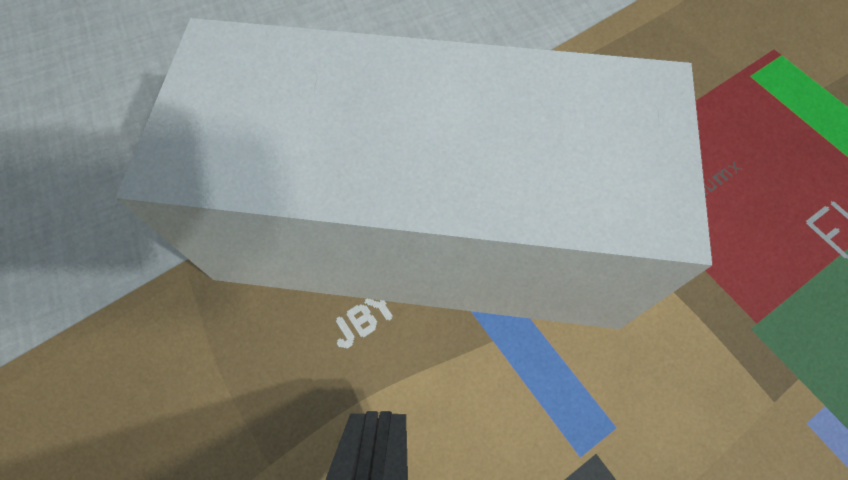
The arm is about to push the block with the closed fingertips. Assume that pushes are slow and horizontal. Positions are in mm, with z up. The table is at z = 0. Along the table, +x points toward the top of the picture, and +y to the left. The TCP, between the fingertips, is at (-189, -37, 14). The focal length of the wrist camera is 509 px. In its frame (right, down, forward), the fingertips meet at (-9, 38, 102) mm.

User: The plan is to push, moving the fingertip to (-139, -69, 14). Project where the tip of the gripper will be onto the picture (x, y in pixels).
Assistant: (522, 205)

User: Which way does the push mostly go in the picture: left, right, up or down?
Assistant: up

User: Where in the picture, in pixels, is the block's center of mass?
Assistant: (421, 185)

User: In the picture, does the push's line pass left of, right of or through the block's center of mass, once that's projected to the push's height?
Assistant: Right of it

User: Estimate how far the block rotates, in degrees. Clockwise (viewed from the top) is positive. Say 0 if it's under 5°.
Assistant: -28

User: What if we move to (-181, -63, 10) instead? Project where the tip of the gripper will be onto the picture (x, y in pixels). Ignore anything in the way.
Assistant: (503, 390)

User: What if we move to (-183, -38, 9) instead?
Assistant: (388, 400)
